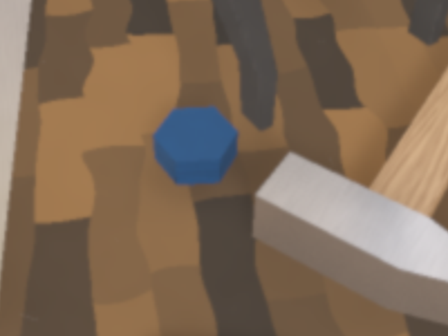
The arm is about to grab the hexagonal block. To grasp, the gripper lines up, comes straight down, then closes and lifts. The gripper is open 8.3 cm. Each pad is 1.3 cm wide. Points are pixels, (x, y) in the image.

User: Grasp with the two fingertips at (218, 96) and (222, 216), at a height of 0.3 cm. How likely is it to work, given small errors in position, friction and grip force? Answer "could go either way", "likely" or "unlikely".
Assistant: could go either way
